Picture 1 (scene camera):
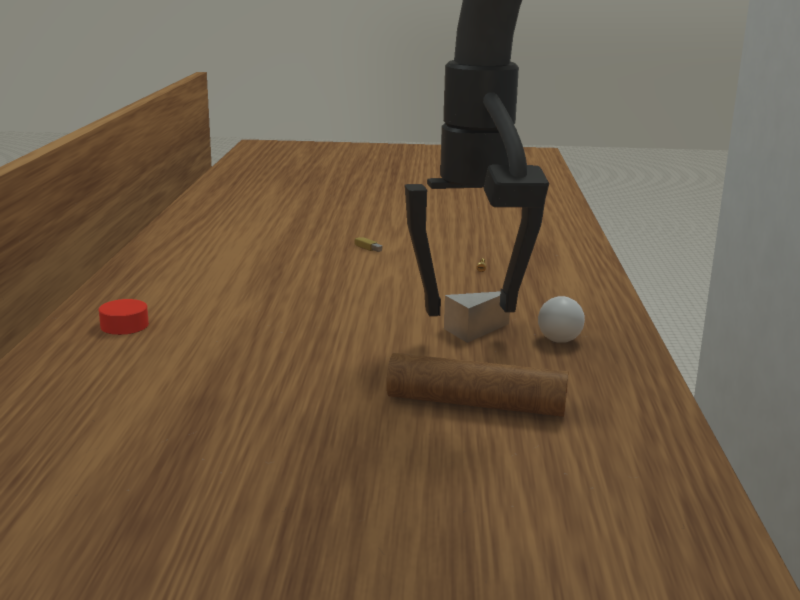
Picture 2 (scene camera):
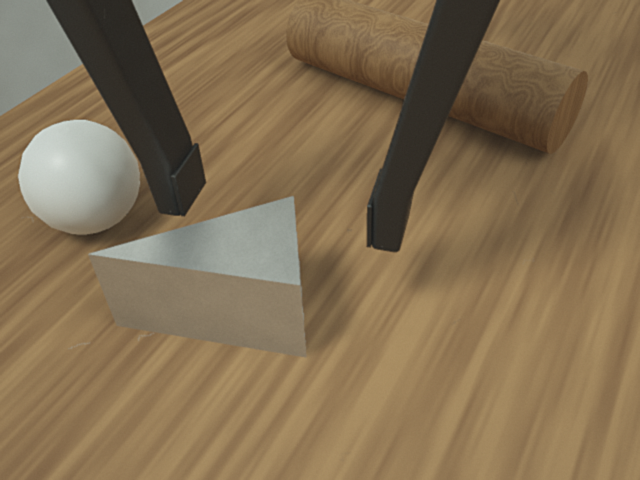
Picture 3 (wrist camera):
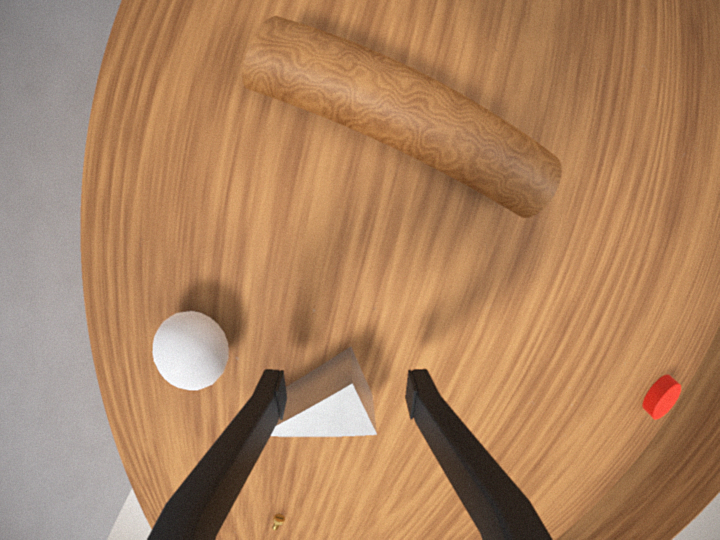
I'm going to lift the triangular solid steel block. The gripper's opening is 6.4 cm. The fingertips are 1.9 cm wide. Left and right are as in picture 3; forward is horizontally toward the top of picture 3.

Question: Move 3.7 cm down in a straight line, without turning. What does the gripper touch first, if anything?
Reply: The table
